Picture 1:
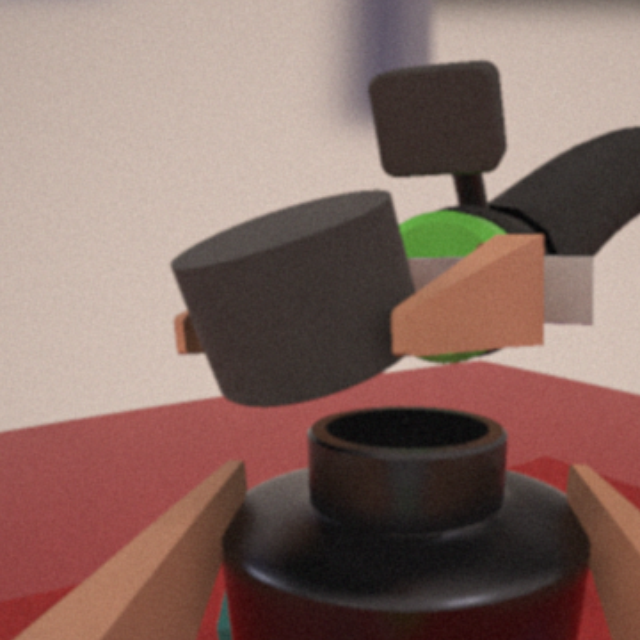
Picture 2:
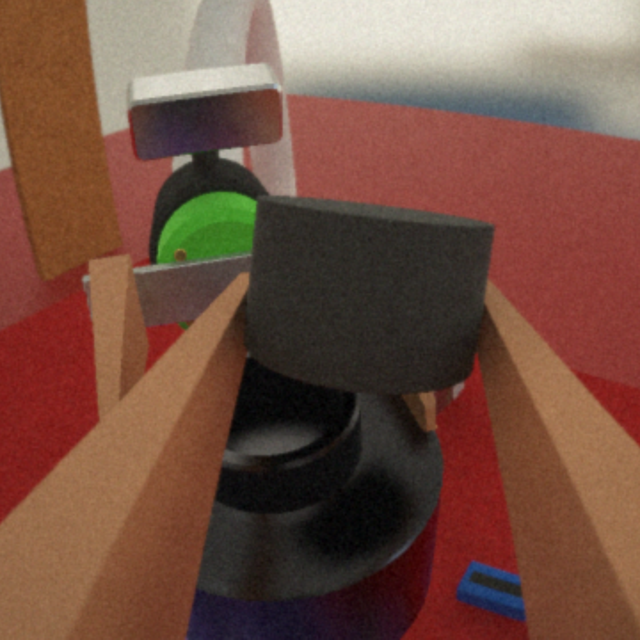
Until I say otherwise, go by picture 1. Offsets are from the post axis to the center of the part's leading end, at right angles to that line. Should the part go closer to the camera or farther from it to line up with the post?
Closer
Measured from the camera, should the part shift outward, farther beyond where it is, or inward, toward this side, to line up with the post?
Inward
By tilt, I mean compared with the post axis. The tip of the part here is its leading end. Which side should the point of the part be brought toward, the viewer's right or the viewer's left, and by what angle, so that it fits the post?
The viewer's left, 15°
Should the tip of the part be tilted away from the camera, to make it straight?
No
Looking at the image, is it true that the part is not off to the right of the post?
Yes
